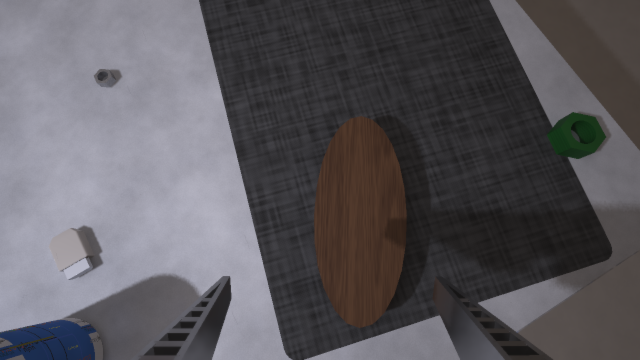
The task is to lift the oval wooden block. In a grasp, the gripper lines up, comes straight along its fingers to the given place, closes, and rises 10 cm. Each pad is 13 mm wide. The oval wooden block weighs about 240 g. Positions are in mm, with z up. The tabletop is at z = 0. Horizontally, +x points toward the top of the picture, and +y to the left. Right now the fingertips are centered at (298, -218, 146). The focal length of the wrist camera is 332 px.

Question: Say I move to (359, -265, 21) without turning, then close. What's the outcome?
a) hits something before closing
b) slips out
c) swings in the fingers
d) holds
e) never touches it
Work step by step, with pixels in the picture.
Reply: Open fingertips: (321, 207) and (431, 208)
Their height above the table: 21 mm
Way in: a finger hits the oval wooden block at (322, 222).
Answer: a
